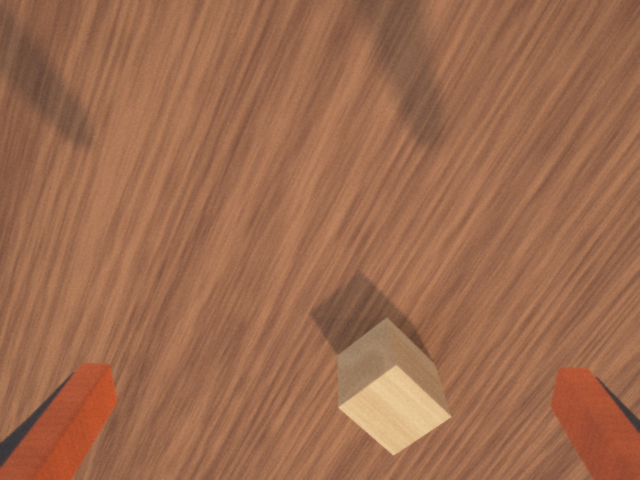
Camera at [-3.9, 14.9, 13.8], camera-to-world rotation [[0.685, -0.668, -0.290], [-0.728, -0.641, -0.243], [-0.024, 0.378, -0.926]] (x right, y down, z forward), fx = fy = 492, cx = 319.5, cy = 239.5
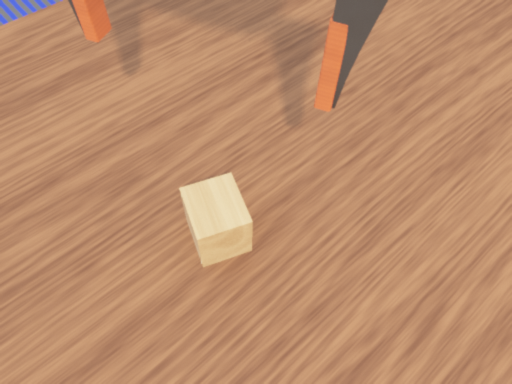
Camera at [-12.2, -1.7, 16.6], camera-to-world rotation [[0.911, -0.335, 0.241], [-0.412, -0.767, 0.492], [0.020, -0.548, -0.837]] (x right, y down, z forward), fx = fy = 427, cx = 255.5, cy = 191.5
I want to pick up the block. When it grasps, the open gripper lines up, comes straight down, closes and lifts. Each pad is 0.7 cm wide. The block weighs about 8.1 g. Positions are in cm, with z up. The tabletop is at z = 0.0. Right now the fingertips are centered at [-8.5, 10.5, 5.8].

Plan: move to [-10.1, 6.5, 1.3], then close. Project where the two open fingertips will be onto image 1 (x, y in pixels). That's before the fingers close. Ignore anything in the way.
[250, 391] and [528, 393]

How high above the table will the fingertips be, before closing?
1.3 cm

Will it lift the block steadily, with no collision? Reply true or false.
true
